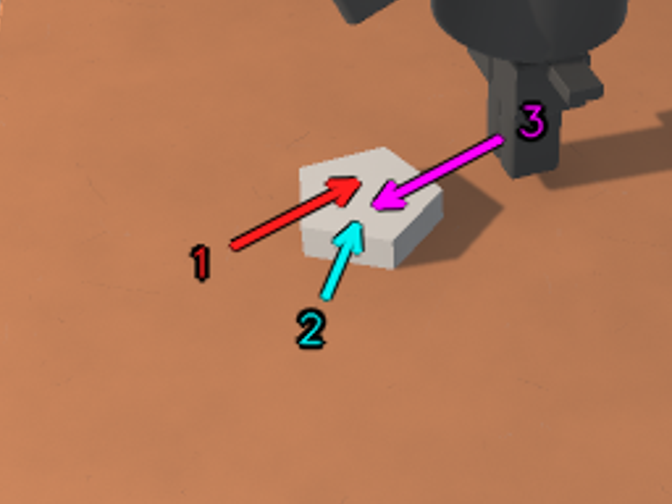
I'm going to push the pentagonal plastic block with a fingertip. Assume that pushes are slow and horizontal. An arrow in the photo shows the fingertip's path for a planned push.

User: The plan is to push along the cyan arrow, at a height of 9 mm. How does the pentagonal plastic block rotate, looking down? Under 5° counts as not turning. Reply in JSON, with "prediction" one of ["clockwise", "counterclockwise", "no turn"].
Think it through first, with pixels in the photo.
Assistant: The push goes from [325, 296] to [355, 226].
In the photo, it goes mostly up.
The center of mass is at [365, 207].
The push's line passes through the center of mass.
Pushing up, through the center of mass, slides it with almost no turn.
Answer: {"prediction": "no turn"}
